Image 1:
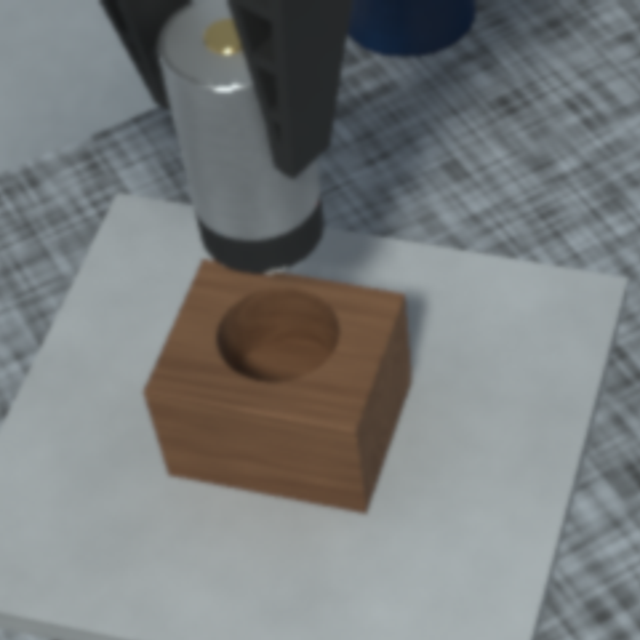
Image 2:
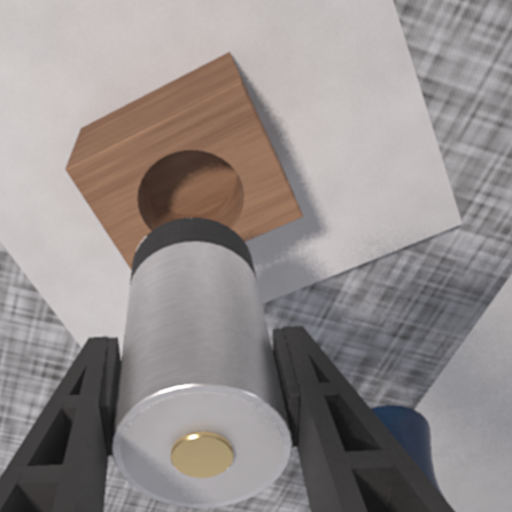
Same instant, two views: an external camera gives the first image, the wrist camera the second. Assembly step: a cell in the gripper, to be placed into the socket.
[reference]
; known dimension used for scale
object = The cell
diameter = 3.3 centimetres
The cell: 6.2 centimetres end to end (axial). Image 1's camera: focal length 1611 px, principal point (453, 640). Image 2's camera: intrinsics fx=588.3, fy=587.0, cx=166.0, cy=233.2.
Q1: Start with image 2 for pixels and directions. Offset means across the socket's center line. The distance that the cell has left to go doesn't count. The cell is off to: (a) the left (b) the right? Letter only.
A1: a
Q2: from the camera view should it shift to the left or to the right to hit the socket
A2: to the right
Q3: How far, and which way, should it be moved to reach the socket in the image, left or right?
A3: 1.0 mm right
